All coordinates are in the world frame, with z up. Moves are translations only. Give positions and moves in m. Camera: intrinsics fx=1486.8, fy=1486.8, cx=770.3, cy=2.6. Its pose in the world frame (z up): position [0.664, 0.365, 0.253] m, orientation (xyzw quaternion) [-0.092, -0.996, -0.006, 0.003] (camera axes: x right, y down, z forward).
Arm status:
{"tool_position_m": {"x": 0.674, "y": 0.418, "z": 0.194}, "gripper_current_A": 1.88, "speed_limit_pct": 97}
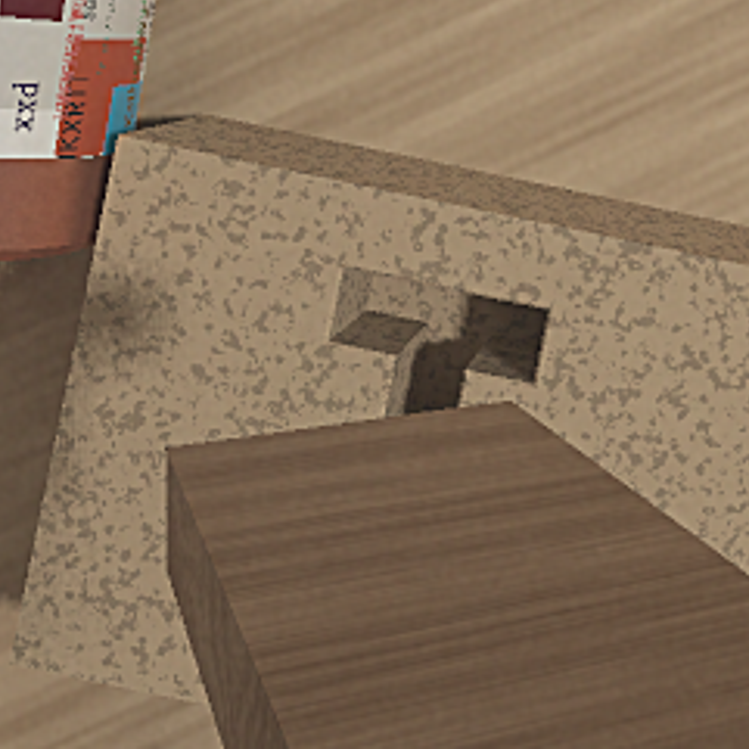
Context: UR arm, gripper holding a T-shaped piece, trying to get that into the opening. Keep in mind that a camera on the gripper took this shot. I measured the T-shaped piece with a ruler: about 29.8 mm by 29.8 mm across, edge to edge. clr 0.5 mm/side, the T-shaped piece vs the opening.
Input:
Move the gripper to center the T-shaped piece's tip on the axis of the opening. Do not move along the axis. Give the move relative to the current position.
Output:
{"x": 0.014, "y": 0.004, "z": 0.000}

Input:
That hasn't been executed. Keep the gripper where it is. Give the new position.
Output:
{"x": 0.674, "y": 0.418, "z": 0.194}
